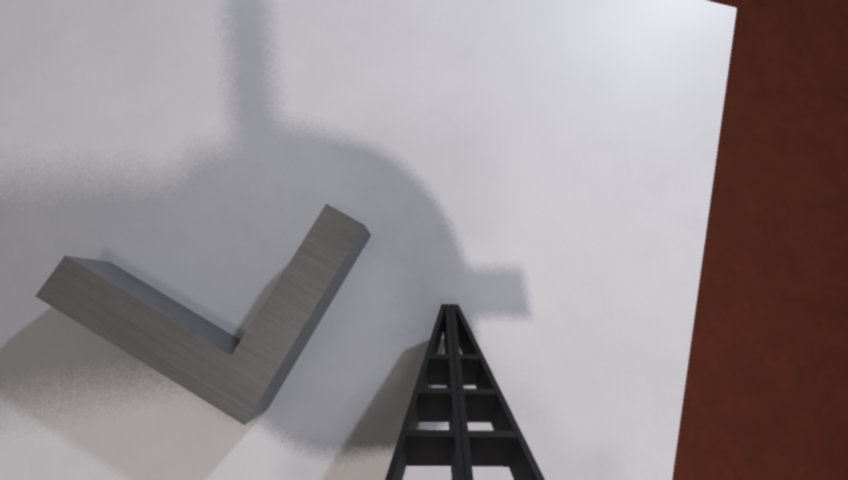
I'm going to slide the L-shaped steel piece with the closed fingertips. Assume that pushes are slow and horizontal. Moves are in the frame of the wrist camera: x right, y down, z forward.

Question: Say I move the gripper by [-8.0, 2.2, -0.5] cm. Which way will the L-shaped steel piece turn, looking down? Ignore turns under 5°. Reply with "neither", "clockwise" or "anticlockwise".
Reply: clockwise
